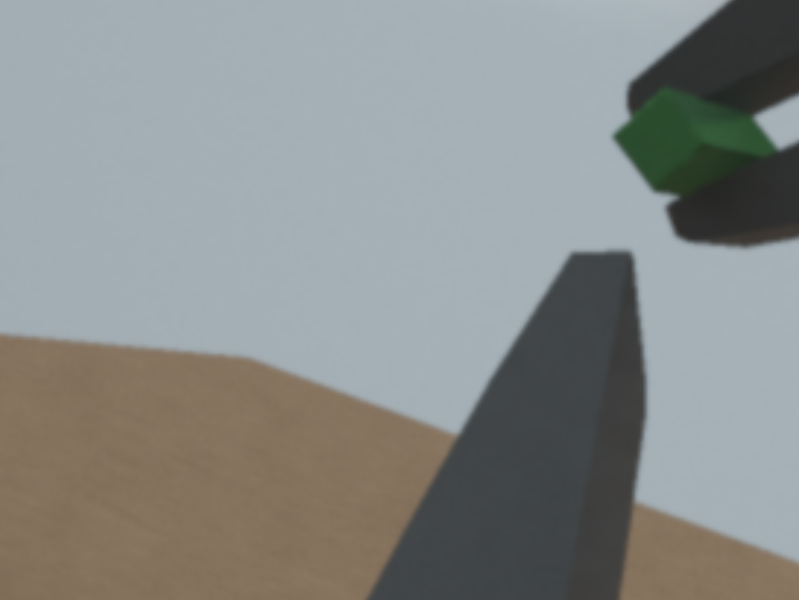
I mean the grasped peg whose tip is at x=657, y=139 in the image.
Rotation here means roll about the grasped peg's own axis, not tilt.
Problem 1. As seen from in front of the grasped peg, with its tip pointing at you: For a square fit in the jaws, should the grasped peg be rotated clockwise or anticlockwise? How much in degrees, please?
clockwise, 16.5 deg
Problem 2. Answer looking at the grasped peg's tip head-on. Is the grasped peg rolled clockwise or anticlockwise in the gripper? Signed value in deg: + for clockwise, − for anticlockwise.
-16.5
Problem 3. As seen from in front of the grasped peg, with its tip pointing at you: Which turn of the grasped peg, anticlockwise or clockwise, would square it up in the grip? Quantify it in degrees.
clockwise, 16.5 deg
